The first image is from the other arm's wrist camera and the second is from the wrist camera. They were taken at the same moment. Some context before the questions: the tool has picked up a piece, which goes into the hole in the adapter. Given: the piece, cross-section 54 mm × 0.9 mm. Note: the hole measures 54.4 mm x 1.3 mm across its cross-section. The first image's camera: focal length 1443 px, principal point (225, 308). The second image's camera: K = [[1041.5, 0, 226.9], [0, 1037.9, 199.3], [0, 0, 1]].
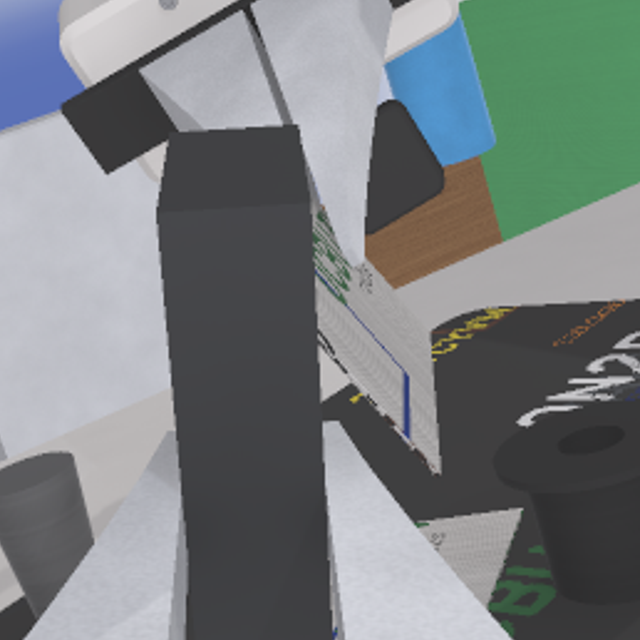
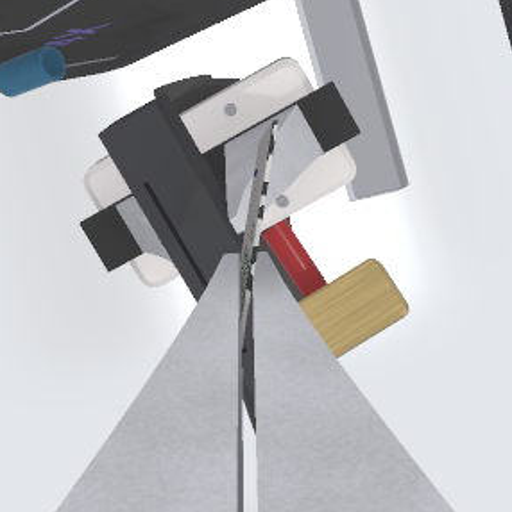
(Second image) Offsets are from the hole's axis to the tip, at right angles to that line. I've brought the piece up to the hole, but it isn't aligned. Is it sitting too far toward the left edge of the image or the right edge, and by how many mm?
The right edge, 13.0 mm
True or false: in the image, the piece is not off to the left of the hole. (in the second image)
True
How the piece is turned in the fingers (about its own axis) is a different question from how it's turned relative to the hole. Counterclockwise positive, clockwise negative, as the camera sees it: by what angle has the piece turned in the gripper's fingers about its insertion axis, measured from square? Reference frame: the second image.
-12°
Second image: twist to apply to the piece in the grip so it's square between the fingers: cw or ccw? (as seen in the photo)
ccw
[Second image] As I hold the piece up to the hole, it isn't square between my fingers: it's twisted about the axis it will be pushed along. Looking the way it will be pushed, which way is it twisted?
Clockwise
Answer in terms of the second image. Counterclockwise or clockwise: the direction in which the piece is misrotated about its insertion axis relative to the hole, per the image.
clockwise
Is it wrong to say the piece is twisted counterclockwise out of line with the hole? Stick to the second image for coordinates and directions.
Yes
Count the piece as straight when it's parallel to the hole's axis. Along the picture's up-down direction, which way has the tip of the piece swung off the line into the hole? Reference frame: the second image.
Downward
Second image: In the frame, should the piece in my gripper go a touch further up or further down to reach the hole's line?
down
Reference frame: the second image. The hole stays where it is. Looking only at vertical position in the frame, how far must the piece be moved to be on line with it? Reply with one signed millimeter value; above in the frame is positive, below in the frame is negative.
-9.2 mm
